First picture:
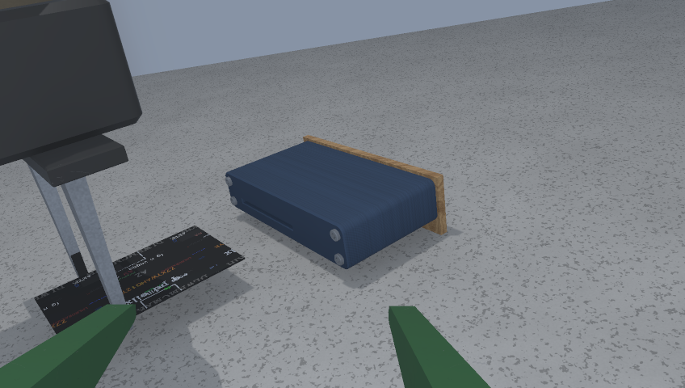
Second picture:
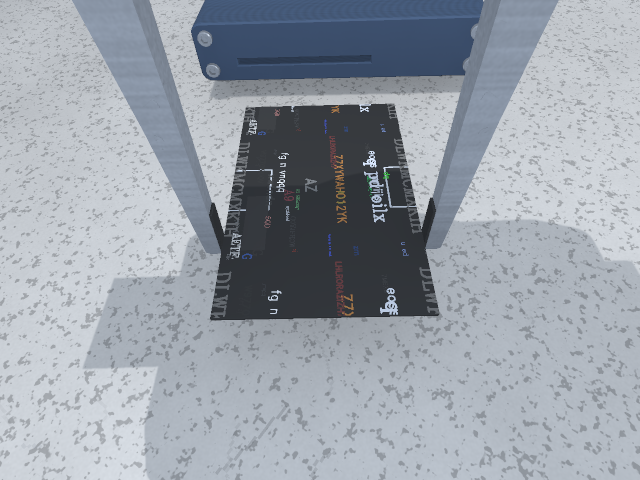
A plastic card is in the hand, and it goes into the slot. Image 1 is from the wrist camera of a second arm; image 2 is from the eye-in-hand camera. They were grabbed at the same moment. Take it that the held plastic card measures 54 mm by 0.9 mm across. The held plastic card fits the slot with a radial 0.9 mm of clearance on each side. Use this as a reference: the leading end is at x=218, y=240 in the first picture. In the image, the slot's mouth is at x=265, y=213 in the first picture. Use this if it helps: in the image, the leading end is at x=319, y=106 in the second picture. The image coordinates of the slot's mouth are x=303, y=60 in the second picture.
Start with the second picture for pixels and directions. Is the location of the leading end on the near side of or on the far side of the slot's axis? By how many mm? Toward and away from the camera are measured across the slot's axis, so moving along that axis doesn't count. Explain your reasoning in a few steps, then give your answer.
The second picture: leading end at x=319, y=106, slot at x=303, y=60
The first picture: leading end at x=218, y=240, slot at x=265, y=213
Let g be the gap along the axis, d the offset away from the second picture's camera, and s the offset to the right in the second picture
s ≈ 7.6 mm
In the second picture it looks 14.3 mm out along the axis: 0.48 g + 0.88 d - 0.04 s = 14.3
In the first picture it looks 28.3 mm out along the axis: 0.92 g + 0.22 d - 0.32 s = 28.3
Solving: g = 33.9 mm, d = -1.9 mm
=> near side, 1.9 mm
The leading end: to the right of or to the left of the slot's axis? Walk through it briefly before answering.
Leading end at x=319, y=106, slot at x=303, y=60
Gap along the axis ≈ 33.9 mm
Pushed straight in, it lands at x=322, y=58
Its miss has a component of 18.3 px right
Scale that way ≈ 2.4 px/mm
Offset = 18.3 / 2.4 = 7.6 mm
=> right
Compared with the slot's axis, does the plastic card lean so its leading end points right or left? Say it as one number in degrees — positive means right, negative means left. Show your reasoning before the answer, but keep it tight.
Leading end at x=319, y=106
50 mm back along its center line: x=322, y=206
If it were straight, that would be at x=315, y=206
The difference has a component of 6.9 px right
At about 3.45 px/mm, that's 6.9 / 3.45 = 2.0 mm
Its rear end leans asin(2.0 / 50) = 2° that way, so its leading end points left
=> -2
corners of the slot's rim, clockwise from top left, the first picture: x=241, y=199, x=291, y=225, x=292, y=230, x=242, y=202
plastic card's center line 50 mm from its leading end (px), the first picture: x=127, y=284
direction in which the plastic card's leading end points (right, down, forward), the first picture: [0.75, -0.37, 0.55]
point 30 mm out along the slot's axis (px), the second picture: x=299, y=102
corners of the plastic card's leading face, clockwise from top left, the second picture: x=249, y=106, x=390, y=103, x=390, y=105, x=250, y=108
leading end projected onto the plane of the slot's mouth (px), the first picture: x=272, y=216
